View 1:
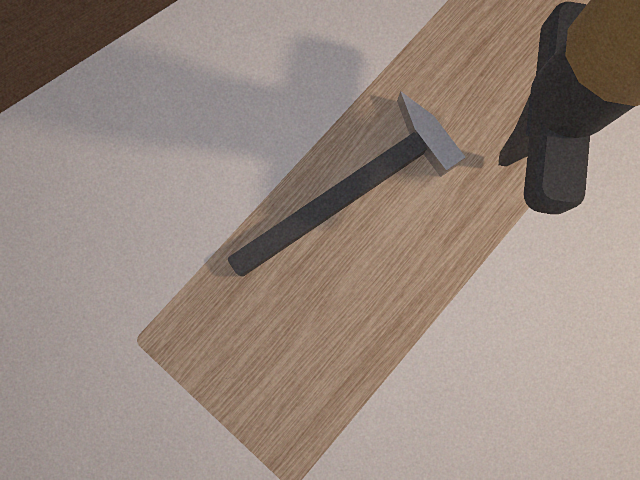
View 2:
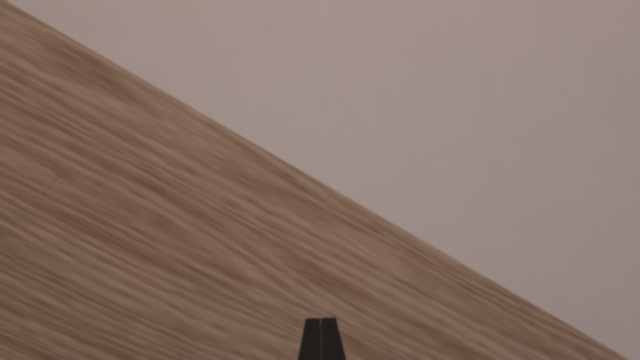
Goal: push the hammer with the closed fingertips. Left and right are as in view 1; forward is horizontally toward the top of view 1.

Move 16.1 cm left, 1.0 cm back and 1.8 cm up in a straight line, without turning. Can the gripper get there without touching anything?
No
